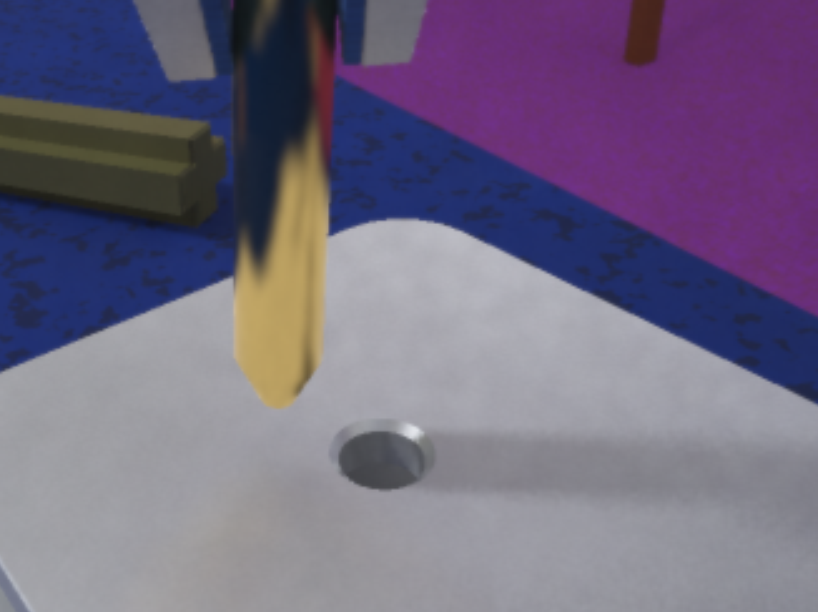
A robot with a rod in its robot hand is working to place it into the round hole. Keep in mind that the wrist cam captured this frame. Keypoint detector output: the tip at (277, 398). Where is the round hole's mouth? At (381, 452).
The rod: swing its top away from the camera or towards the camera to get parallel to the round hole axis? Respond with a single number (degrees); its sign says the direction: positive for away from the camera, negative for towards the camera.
-3.5
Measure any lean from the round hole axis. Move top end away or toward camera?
toward
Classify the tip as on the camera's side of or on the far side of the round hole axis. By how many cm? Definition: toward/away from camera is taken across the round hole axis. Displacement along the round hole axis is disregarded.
Far side, 0.1 cm
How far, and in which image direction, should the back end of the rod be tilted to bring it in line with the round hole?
3.3° to the left
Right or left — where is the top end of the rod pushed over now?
It is pushed over to the right.
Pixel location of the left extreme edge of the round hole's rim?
(338, 452)
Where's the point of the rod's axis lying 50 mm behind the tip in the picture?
(283, 49)
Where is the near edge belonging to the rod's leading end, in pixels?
(277, 408)
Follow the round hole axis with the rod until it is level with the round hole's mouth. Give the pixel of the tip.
(280, 450)
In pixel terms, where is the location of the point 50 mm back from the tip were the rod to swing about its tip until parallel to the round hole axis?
(258, 57)
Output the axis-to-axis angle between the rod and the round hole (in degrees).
4.8°
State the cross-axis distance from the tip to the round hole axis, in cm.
1.5 cm
